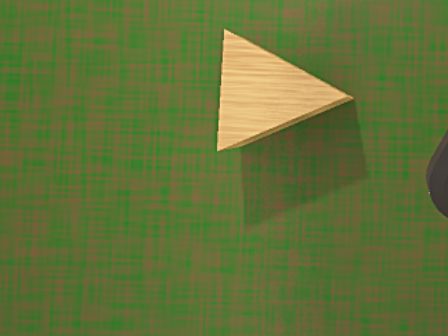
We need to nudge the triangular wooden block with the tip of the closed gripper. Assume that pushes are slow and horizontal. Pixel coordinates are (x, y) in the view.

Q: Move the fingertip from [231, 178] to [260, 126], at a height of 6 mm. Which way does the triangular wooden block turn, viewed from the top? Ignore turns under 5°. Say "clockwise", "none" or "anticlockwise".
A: clockwise
